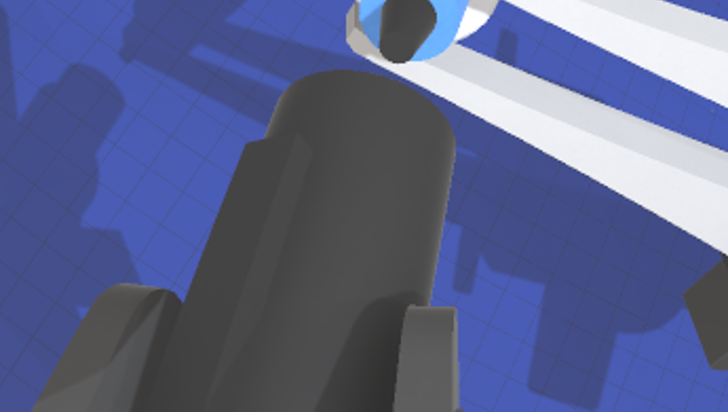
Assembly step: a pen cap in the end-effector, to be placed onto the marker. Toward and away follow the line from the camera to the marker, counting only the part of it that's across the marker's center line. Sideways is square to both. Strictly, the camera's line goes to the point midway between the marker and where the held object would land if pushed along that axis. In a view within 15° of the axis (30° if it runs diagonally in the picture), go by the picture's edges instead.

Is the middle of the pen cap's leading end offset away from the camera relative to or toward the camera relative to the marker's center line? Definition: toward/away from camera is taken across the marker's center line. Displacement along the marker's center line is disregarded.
Away
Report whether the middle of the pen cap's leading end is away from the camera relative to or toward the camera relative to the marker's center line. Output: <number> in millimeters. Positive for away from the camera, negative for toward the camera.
1.9
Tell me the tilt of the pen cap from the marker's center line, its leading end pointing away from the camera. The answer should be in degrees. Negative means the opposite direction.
-15
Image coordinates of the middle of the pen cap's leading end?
(364, 134)
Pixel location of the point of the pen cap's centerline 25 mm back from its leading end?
(304, 356)
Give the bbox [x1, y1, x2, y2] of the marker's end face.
[379, 31, 414, 63]
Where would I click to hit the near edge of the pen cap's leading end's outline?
(388, 75)
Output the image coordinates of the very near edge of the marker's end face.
(402, 32)
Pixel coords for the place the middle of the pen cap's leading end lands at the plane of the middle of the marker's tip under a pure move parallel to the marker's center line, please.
(392, 61)
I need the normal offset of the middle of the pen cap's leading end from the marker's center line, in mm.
1.9 mm
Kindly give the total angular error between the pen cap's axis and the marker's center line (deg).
15°
